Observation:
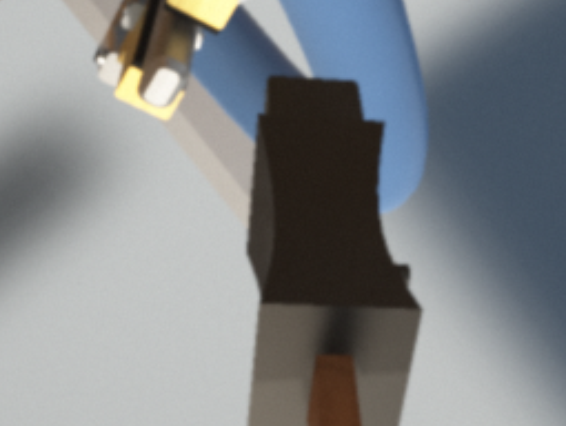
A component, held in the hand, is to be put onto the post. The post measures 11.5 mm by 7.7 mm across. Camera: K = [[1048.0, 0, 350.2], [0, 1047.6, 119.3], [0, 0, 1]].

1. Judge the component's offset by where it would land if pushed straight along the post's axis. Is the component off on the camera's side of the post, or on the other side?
the other side
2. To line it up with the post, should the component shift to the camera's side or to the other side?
the camera's side
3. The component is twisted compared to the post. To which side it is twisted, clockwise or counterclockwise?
Counterclockwise
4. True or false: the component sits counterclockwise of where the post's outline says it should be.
True.
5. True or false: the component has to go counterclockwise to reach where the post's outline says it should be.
False.
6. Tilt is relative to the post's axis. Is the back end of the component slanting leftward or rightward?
It slants rightward.
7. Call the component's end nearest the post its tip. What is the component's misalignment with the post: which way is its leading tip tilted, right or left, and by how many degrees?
Left, 3 degrees
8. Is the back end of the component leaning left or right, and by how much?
Right, 3°
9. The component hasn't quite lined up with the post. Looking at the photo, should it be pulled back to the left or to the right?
It should be pulled back to the left.
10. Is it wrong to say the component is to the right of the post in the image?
No
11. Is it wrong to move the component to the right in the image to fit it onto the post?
Yes
